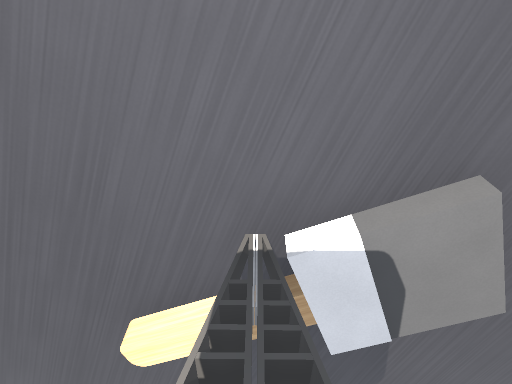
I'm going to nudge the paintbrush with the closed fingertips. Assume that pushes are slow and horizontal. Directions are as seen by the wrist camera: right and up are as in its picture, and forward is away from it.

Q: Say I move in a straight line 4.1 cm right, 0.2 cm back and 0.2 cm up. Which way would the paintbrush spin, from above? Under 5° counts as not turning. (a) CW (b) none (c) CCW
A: a
